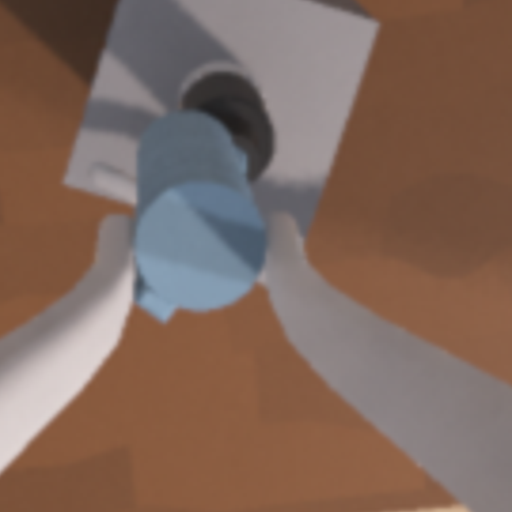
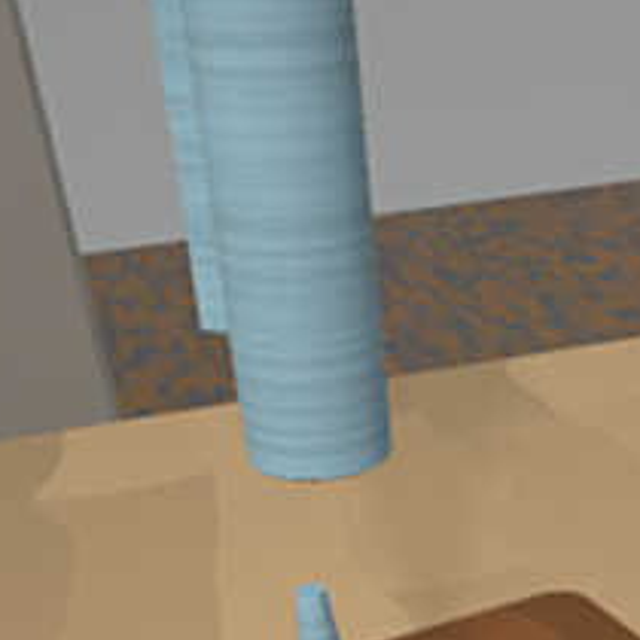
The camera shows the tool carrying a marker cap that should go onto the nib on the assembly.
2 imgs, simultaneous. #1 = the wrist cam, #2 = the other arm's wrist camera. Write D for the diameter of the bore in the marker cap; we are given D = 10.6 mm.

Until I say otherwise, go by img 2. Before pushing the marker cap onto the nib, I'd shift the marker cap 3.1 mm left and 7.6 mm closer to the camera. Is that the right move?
No. Tilt the marker cap's rear end 2.8° left, pivoting on its leading end. Then make that move, and push it straight on.

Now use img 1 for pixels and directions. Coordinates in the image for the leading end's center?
(185, 158)

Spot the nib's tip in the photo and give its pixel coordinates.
(234, 176)

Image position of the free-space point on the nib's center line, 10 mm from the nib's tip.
(237, 192)

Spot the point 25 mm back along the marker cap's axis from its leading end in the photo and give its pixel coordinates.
(191, 192)

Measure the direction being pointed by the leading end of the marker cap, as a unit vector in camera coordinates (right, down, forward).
[-0.08, -0.14, 0.99]

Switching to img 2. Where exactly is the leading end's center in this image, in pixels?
(320, 455)

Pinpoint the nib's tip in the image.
(309, 590)

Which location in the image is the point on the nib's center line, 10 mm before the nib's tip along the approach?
(290, 485)

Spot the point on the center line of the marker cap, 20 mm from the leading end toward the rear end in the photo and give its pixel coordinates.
(293, 224)

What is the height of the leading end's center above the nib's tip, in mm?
9.5

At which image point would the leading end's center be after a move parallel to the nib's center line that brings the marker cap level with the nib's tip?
(336, 551)

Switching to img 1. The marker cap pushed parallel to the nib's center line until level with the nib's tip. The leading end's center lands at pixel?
(184, 144)
